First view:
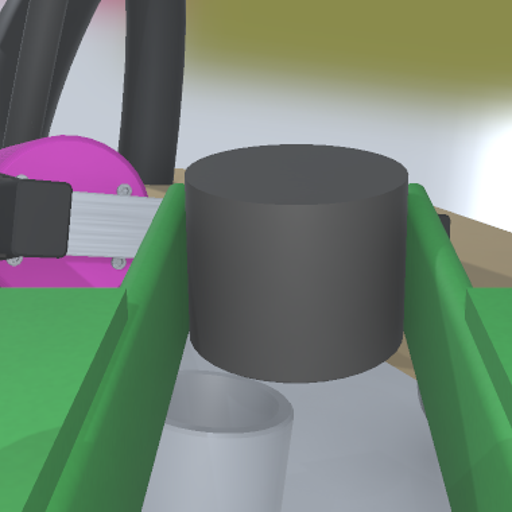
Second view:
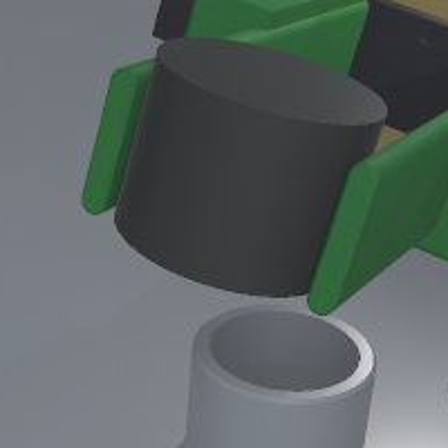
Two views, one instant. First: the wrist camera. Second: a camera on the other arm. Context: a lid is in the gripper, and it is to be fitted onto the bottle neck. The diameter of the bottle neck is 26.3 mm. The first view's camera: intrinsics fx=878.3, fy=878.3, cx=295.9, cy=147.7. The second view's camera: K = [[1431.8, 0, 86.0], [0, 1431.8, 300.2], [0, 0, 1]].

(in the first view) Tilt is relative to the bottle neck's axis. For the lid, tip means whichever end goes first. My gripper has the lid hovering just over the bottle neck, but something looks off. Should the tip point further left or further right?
Further left.
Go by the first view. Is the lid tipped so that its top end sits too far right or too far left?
left
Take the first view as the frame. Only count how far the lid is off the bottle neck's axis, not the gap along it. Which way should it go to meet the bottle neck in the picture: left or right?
Left
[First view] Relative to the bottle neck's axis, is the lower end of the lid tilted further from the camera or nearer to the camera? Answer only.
Further
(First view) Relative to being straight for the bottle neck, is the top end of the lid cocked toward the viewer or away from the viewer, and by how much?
Toward the viewer, 10°
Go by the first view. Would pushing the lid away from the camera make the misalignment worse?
No
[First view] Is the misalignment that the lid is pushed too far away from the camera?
No
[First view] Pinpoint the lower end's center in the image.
[296, 330]
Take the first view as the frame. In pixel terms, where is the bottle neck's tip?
[210, 398]
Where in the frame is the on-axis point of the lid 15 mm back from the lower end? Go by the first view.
[296, 237]
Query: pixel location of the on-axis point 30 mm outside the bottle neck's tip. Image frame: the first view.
[234, 207]
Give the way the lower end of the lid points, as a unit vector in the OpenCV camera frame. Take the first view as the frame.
[0.00, 0.97, 0.25]
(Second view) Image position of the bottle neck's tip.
[284, 349]
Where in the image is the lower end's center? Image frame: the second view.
[222, 244]
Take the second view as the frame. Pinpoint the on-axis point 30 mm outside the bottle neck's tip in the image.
[306, 157]
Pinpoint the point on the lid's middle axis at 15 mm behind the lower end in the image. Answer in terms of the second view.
[251, 147]
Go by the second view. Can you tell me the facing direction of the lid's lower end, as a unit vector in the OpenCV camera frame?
[-0.23, 0.88, 0.43]
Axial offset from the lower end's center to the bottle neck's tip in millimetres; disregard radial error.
12.8 mm
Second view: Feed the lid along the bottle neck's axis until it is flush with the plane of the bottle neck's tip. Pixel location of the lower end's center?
[216, 321]
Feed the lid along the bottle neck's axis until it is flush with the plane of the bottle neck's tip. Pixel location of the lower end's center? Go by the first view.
[285, 412]
